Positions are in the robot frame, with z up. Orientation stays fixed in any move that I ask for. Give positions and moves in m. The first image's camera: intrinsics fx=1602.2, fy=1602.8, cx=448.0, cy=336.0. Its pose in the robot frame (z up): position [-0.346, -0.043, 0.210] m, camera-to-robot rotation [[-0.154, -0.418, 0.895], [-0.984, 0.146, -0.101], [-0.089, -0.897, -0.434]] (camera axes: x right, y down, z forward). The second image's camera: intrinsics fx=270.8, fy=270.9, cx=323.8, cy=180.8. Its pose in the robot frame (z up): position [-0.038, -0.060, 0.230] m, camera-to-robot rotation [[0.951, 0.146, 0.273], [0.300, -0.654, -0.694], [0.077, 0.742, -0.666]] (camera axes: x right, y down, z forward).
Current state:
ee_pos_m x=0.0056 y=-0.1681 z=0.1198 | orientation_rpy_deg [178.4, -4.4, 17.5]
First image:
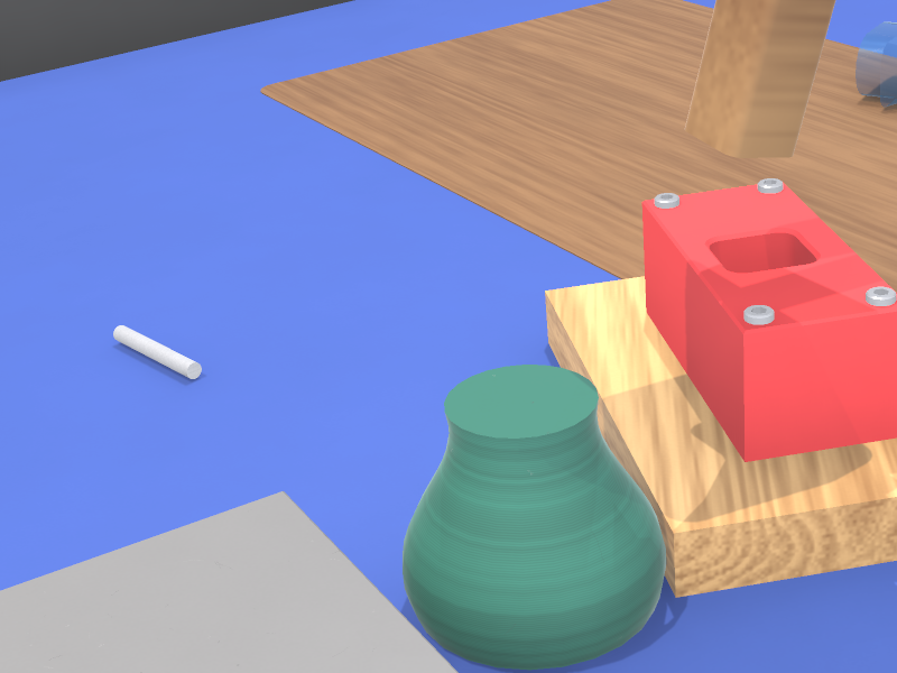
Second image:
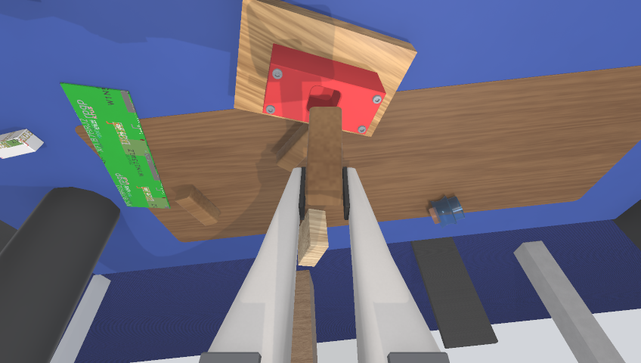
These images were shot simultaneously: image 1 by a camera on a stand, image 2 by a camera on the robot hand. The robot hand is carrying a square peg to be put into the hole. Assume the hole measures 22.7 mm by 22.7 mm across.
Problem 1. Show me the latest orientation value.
[178.4, -4.4, 17.5]
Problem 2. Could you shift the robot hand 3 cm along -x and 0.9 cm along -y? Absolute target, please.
x=-0.0244 y=-0.1771 z=0.1198
